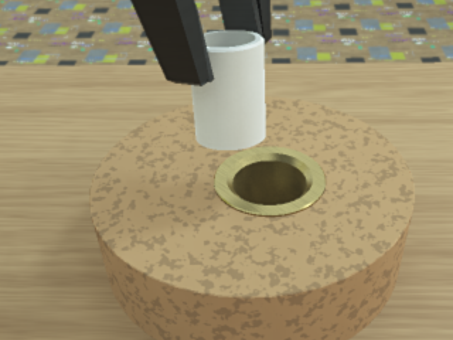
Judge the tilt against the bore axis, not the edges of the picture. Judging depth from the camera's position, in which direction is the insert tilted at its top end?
Away from the camera's position
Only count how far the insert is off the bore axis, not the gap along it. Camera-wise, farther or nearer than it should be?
Nearer
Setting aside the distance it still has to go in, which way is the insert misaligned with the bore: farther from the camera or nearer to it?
Nearer
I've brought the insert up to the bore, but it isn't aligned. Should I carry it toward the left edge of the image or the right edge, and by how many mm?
The right edge, 12.3 mm
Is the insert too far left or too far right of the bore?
left
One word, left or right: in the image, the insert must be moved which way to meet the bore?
right
